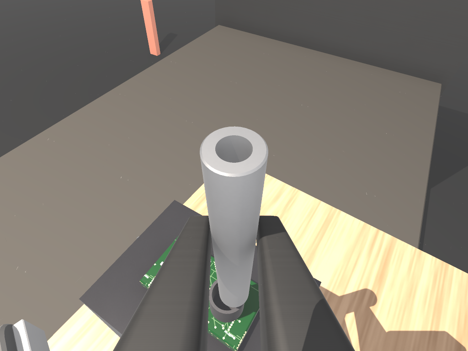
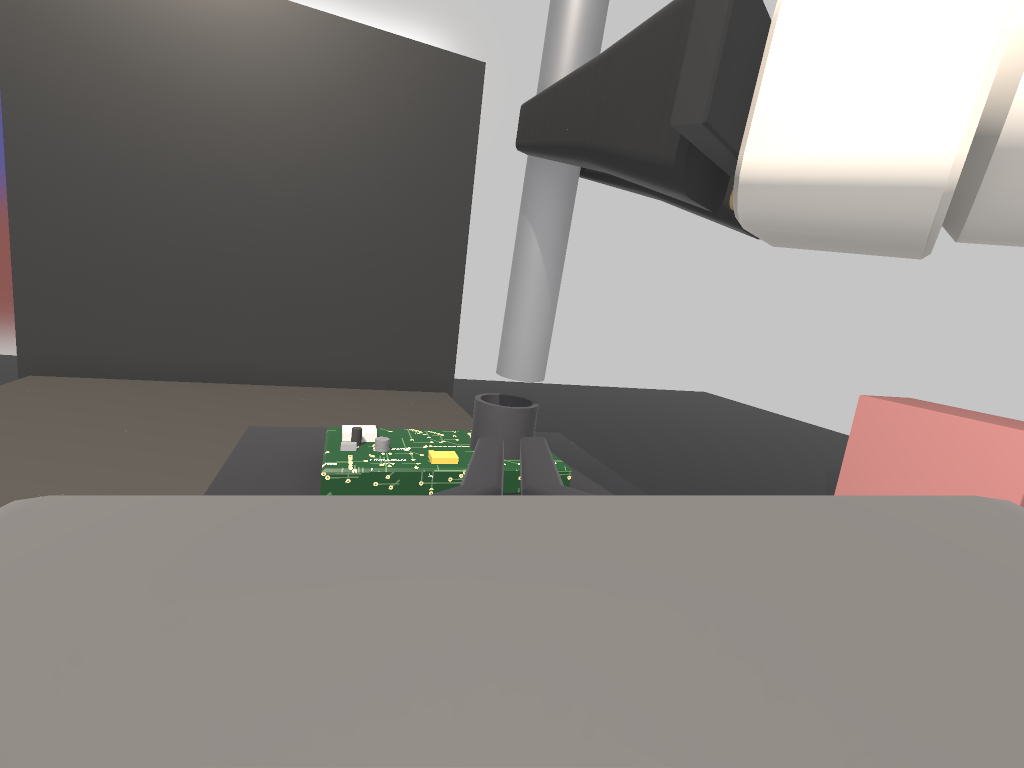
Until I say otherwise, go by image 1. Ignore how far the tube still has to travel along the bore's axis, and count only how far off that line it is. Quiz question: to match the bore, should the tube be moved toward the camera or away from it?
Away from it

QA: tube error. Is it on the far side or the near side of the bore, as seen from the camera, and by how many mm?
Near side, 1.3 mm

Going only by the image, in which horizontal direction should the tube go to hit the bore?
Leftward

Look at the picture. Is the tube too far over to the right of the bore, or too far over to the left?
right

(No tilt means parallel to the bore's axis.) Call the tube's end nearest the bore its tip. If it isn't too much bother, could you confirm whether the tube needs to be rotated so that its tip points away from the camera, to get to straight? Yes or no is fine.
No

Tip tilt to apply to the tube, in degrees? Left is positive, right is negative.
+2°

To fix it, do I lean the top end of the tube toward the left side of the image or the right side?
Right side

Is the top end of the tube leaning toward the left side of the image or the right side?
Left side
